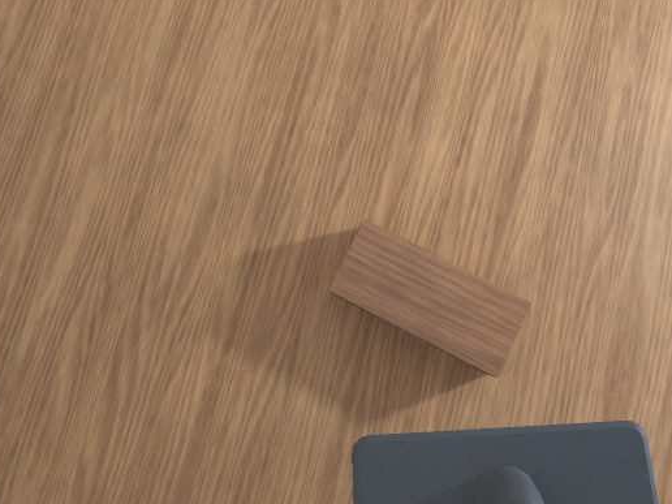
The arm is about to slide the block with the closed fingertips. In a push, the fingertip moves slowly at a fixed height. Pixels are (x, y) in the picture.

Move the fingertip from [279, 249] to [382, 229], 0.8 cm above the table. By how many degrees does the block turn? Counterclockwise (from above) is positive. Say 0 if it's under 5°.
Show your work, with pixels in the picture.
In the picture, it goes mostly right.
The center of mass is at [427, 297].
The push's line passes above the center of mass.
Pushing right, above the center of mass, turns it clockwise.
Answer: -18
